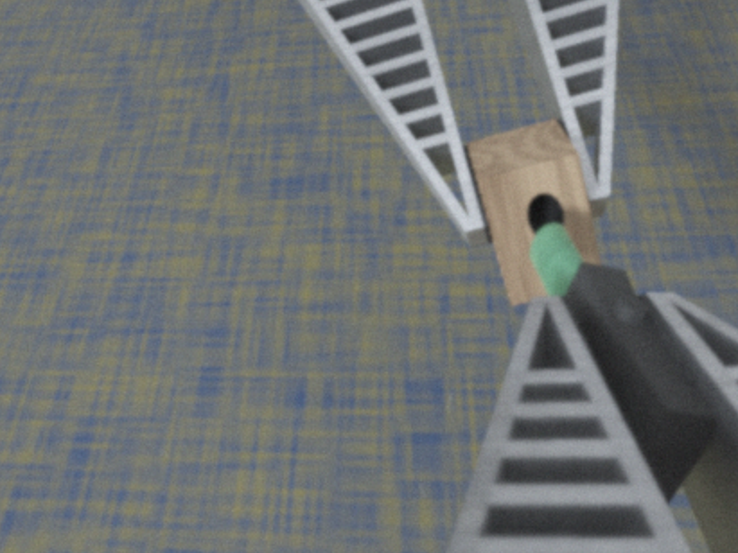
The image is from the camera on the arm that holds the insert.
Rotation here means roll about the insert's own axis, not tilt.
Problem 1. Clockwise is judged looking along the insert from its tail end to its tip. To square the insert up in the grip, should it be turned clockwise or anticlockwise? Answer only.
anticlockwise
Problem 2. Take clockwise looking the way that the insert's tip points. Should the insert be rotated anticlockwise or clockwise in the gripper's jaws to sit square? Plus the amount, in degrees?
anticlockwise, 18 degrees
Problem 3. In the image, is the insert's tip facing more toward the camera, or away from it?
away
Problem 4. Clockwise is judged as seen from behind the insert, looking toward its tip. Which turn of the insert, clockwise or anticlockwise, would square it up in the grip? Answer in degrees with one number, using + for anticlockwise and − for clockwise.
18
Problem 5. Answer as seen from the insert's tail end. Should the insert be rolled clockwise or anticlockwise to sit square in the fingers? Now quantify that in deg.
anticlockwise, 18 degrees
